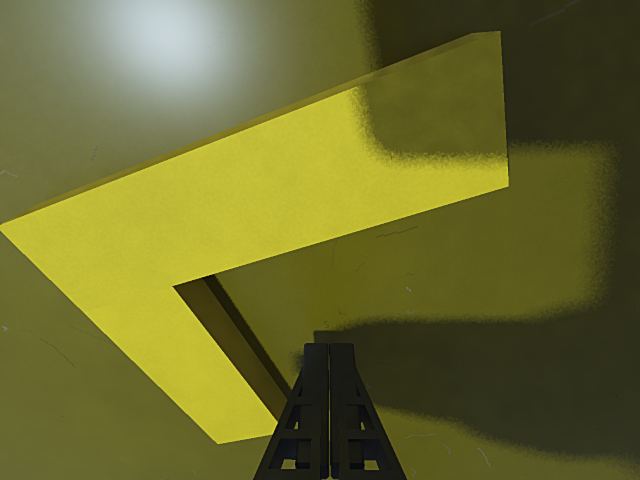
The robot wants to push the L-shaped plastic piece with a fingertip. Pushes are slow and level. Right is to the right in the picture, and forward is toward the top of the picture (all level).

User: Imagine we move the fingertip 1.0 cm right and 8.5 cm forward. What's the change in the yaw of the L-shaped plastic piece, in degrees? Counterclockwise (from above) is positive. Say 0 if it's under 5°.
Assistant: 25

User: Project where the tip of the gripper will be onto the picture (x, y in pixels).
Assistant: (388, 39)

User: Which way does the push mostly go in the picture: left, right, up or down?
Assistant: up

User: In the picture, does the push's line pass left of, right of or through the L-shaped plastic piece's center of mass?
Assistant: Right of it

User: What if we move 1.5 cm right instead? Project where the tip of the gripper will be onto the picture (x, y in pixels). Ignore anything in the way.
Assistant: (374, 350)

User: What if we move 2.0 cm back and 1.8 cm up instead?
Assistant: (328, 440)
